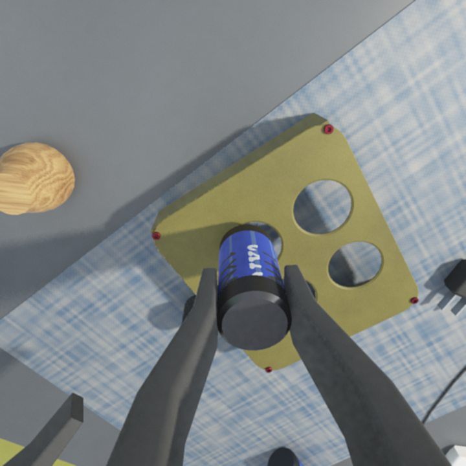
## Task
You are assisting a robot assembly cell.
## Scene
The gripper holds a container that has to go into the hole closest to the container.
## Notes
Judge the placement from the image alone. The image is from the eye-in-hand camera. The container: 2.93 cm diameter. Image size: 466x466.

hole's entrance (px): [253, 247]
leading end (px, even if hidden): [246, 247]
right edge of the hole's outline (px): [281, 243]
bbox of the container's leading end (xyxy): [223, 226, 268, 266]
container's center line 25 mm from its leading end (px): [248, 271]
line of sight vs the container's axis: 28°
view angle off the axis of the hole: 29°
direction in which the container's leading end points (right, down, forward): [-0.02, -0.42, 0.91]
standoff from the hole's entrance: 5.6 mm
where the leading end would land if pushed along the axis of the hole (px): [245, 242]
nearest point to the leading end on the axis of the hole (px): [254, 252]
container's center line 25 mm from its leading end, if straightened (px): [249, 271]
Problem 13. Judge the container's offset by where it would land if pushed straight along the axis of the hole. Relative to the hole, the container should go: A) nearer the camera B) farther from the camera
B
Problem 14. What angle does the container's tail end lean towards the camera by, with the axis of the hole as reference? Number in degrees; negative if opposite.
1
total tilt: 1°
